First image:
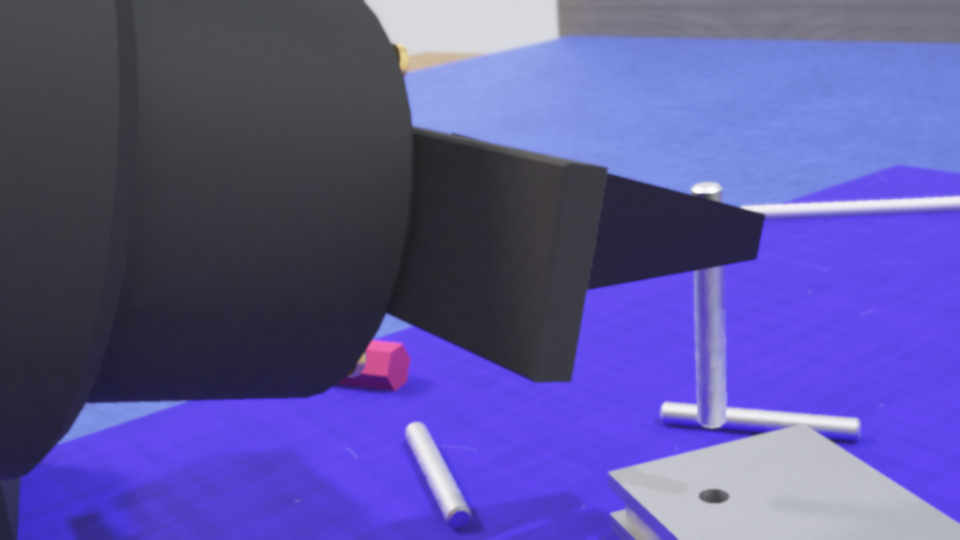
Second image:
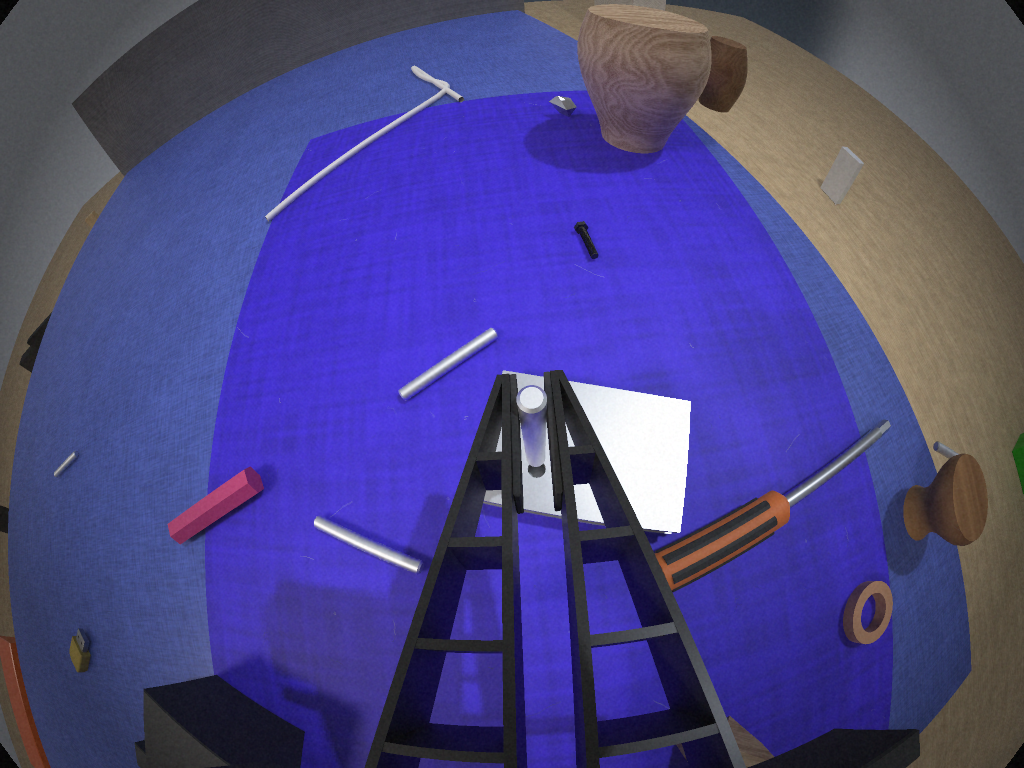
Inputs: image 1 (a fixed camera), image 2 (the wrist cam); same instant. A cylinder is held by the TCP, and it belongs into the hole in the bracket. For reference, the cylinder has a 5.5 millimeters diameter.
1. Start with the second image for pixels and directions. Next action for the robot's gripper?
It's lined up and straight, so guide it straight in.
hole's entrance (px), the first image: [713, 496]
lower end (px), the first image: [712, 423]
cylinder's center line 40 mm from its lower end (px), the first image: [707, 219]
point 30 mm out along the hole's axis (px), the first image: [710, 351]
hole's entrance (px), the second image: [536, 468]
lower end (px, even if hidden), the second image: [535, 458]
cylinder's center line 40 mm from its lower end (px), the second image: [532, 409]
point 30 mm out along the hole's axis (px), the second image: [535, 444]
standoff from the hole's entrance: 15 mm
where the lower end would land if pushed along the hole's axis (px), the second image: [536, 468]
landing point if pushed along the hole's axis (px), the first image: [713, 496]
